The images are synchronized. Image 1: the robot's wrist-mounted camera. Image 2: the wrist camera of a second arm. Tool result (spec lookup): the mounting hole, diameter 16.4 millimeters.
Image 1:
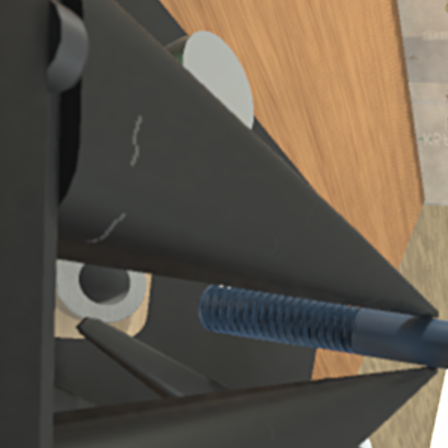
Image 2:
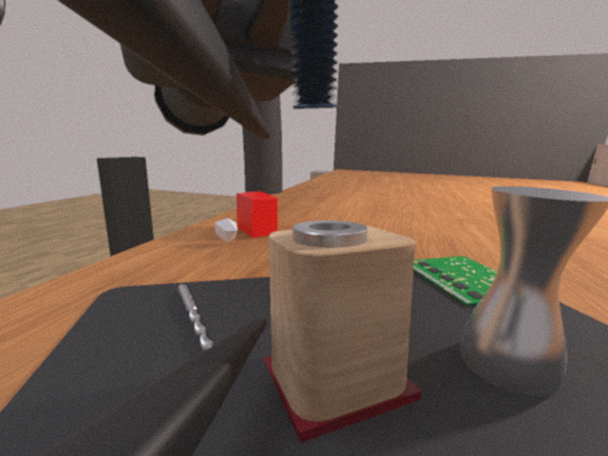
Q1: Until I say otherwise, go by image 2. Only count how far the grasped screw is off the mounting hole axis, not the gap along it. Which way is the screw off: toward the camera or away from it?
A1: Toward the camera, 3.5 mm.
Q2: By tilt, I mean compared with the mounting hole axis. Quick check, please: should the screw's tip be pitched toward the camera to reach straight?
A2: Yes
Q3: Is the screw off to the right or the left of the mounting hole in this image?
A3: The left
